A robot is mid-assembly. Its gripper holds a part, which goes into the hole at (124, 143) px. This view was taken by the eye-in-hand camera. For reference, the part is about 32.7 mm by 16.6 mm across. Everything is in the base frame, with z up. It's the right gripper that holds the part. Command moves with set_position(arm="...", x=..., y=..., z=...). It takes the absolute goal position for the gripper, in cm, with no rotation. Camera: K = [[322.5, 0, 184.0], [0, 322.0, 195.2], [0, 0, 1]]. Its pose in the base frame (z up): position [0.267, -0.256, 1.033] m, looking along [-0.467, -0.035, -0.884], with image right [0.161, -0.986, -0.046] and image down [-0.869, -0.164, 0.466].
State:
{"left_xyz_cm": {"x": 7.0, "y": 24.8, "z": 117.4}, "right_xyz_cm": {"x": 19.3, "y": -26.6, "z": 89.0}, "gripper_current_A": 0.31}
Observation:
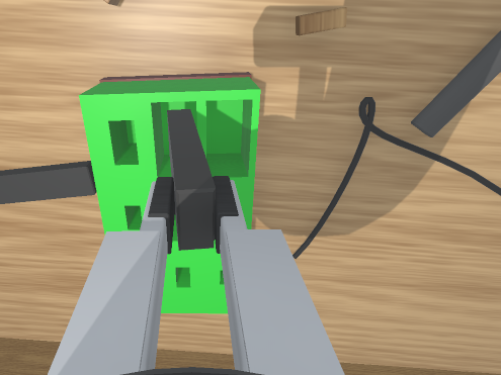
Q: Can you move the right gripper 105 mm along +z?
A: set_position(arm="right", x=19.3, y=-26.6, z=99.5)
